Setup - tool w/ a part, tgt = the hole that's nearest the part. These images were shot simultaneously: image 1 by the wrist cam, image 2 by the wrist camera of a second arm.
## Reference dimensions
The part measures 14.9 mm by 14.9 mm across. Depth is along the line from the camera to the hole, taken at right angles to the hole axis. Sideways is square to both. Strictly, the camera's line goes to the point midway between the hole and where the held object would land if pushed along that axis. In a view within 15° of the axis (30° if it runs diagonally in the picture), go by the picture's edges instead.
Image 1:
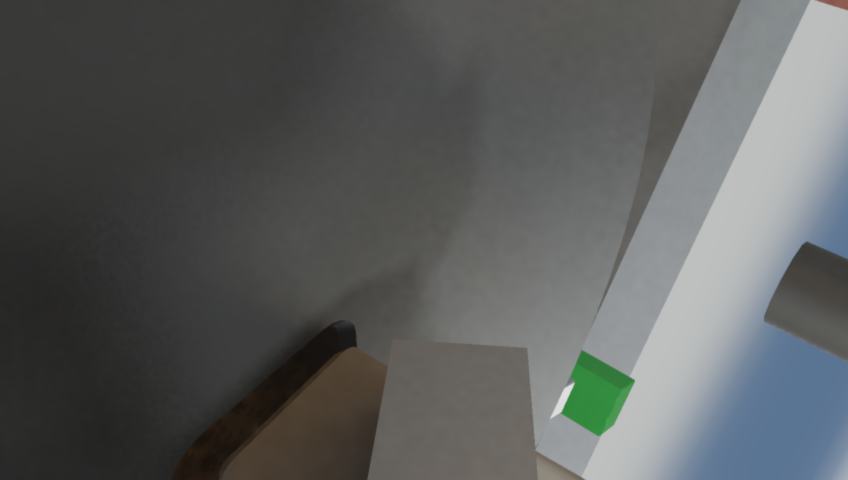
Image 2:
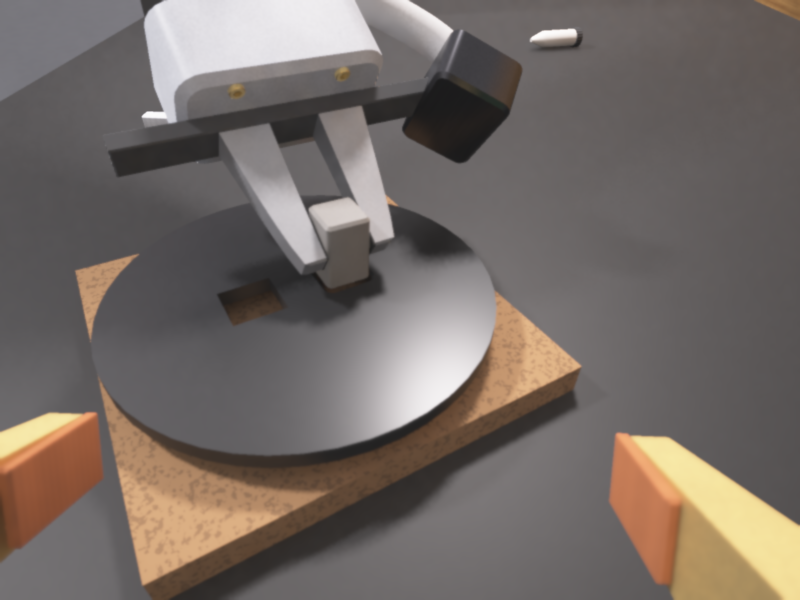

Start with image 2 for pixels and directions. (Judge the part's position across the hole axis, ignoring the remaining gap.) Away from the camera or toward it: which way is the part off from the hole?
toward

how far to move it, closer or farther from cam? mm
farther, 1 mm

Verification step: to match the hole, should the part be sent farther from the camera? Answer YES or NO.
YES

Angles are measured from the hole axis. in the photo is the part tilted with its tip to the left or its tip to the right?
left

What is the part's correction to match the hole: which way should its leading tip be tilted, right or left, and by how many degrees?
Right, 3 degrees
